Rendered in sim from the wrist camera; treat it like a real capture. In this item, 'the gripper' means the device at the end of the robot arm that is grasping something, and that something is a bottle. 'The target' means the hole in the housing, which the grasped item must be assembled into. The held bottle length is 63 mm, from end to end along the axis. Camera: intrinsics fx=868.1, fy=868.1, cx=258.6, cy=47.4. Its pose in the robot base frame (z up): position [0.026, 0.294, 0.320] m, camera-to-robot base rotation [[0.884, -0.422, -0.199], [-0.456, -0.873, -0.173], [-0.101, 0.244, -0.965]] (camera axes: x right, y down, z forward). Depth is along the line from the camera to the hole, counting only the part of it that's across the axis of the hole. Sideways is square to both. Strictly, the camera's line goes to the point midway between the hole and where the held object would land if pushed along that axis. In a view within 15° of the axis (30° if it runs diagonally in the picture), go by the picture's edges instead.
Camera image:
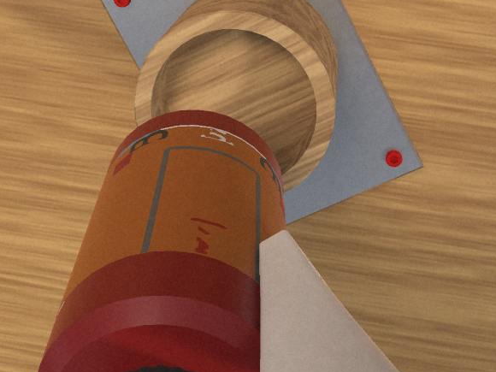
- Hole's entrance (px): (233, 110)
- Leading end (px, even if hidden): (195, 184)
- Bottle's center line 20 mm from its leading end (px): (186, 254)
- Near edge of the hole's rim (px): (264, 35)
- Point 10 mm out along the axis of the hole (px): (226, 126)
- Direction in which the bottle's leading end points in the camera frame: [0.00, -0.34, 0.94]
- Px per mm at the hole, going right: 4.9
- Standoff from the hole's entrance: 38.6 mm
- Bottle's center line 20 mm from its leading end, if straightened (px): (171, 241)
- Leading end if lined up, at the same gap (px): (201, 185)
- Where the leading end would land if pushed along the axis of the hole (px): (228, 109)
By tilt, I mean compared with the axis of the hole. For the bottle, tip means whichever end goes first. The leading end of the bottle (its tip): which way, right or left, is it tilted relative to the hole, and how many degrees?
Left, 7°
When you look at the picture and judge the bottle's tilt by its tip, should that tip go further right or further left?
The tip should go further right.
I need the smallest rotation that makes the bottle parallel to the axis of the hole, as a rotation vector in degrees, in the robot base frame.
[-8, -3, 0]
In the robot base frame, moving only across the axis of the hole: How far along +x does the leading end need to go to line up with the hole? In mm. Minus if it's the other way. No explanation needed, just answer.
0.8
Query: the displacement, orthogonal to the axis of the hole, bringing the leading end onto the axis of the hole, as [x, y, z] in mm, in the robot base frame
[0.8, -0.6, 0.0]
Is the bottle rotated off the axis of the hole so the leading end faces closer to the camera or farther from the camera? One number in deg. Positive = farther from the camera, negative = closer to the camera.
-3
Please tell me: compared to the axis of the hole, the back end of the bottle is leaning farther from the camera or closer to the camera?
Farther
